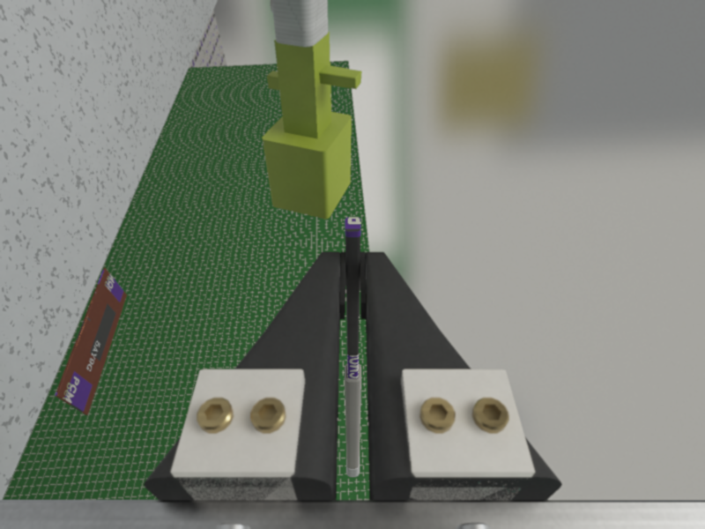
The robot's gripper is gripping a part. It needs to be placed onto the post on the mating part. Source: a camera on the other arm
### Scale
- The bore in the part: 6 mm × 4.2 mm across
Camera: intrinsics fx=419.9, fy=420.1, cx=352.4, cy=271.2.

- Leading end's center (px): (312, 194)
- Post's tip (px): (352, 224)
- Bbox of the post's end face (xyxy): [344, 217, 360, 231]
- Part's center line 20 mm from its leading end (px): (307, 115)
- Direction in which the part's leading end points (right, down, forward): [-0.02, 0.68, 0.73]
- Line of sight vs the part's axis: 54°
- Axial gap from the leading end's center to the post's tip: 5 mm
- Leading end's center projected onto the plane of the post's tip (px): (314, 209)
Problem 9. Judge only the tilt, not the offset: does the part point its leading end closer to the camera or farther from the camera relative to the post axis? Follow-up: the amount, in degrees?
3° farther
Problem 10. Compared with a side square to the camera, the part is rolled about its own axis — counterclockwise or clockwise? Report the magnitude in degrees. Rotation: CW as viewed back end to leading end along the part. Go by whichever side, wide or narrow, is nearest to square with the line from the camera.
25° clockwise
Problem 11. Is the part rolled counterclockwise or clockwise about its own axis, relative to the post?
Clockwise
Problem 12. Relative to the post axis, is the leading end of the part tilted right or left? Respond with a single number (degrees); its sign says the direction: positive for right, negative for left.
-1
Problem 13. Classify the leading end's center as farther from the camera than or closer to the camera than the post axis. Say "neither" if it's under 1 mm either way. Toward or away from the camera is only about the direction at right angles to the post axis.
Farther
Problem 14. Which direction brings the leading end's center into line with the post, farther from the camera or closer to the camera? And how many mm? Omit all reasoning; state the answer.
7 mm closer
